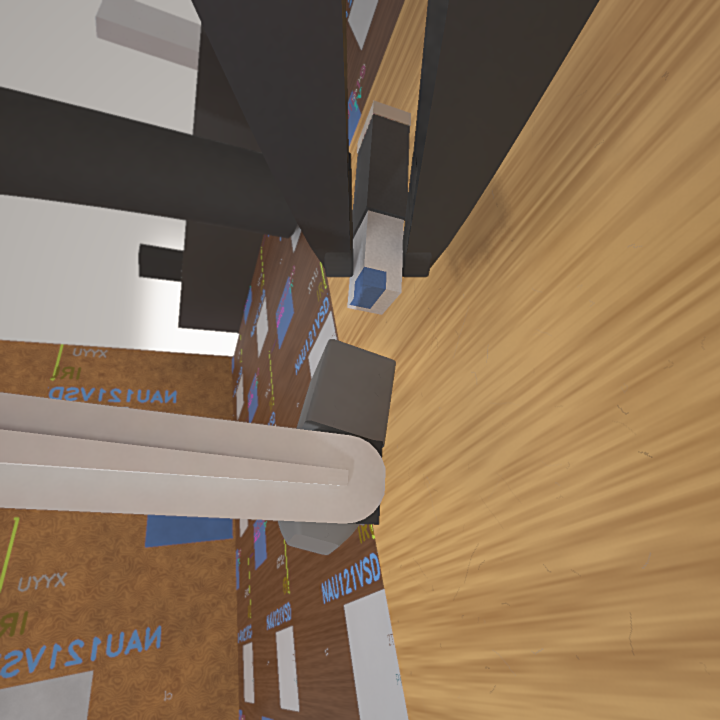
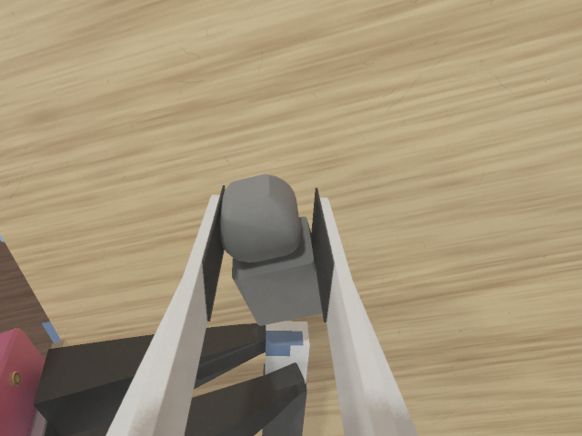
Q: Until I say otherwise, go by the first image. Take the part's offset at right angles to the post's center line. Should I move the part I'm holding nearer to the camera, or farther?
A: I should move it farther.

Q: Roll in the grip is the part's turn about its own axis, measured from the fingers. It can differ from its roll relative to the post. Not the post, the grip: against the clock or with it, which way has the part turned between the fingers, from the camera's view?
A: against

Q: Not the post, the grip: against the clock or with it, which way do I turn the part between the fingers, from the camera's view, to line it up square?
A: with

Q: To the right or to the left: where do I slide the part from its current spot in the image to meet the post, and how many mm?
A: To the right, 5 mm

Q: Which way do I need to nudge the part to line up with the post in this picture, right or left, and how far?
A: Right, 5 mm

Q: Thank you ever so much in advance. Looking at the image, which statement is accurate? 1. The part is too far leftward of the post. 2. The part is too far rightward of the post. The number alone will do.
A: 1

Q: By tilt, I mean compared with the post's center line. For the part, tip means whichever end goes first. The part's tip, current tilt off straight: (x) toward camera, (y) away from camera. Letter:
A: y

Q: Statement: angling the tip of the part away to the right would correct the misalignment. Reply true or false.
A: false

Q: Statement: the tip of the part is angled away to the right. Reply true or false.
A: true
